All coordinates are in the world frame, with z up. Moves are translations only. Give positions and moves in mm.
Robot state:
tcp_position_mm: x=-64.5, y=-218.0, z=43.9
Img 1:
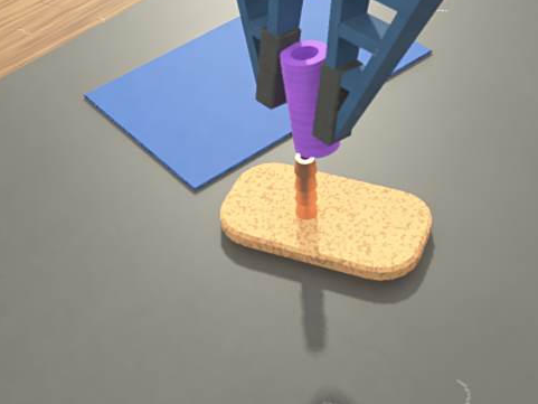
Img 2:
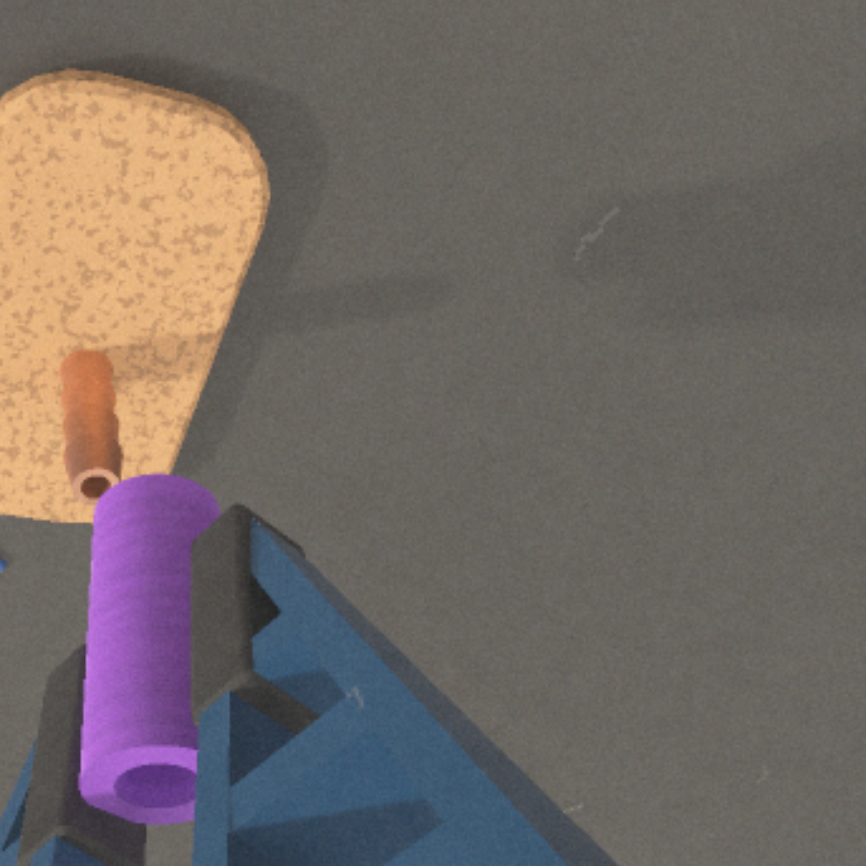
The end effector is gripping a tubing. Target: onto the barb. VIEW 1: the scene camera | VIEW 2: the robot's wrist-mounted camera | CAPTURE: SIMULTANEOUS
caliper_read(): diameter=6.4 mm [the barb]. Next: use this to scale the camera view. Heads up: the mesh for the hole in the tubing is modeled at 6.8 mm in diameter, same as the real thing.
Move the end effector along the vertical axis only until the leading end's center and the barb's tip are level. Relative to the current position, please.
x=0.0, y=0.0, z=-8.8
